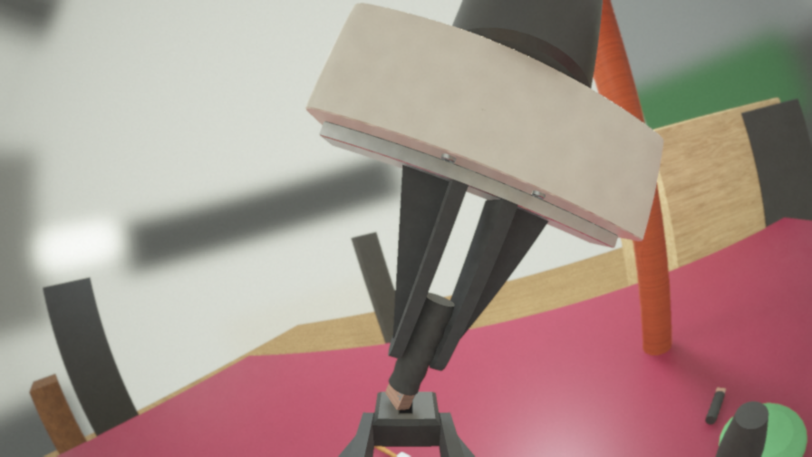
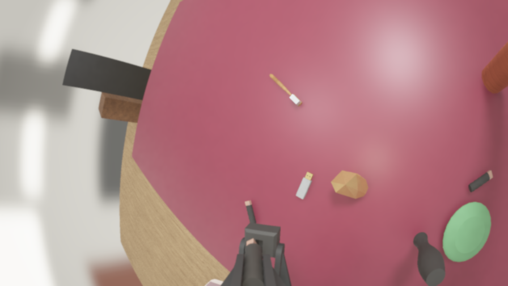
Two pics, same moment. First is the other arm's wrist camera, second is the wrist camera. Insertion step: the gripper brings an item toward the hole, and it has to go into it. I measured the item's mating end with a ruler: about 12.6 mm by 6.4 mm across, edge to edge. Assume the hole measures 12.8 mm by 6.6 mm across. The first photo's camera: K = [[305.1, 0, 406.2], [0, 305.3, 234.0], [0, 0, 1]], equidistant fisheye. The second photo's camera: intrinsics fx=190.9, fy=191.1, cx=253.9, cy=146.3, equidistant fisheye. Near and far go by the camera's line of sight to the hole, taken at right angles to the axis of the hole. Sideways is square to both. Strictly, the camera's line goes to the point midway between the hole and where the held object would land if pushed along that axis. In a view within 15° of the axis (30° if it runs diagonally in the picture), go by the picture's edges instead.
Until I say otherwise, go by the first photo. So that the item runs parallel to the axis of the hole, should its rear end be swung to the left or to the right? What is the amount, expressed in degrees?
left, 19°
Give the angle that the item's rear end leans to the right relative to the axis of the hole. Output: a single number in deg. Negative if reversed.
19
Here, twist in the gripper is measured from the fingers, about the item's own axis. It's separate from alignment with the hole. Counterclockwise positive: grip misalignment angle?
+30°
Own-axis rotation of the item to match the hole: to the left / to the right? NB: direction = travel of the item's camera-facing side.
left
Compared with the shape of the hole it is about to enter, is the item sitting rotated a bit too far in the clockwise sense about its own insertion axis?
No
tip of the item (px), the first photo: x=396, y=401
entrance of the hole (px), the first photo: x=405, y=406
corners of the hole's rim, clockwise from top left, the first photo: x=398, y=398, x=412, y=398, x=413, y=414, x=398, y=414
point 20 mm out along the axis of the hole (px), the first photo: x=405, y=370
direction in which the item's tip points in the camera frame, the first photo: [-0.33, 0.94, 0.09]
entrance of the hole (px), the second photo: x=258, y=246
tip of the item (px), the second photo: x=253, y=244
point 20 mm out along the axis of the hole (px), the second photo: x=250, y=258
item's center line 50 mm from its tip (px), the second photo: x=253, y=282
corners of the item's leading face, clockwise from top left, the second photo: x=247, y=241, x=253, y=238, x=260, y=248, x=253, y=251
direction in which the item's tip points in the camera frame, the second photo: [0.00, -0.02, 1.00]
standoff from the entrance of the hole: 2.0 mm
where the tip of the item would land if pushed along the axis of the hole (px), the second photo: x=254, y=243
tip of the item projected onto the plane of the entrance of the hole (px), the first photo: x=396, y=404
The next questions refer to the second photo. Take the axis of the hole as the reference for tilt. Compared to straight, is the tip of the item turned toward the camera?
No
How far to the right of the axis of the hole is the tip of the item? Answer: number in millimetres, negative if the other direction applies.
-4.4
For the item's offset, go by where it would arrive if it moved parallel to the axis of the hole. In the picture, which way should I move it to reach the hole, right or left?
right
